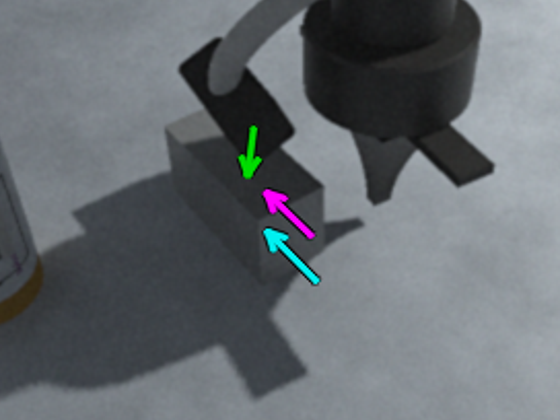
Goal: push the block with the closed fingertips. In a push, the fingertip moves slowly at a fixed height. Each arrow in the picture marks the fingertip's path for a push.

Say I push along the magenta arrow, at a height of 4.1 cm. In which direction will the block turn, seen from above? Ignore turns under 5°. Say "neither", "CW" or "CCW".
neither
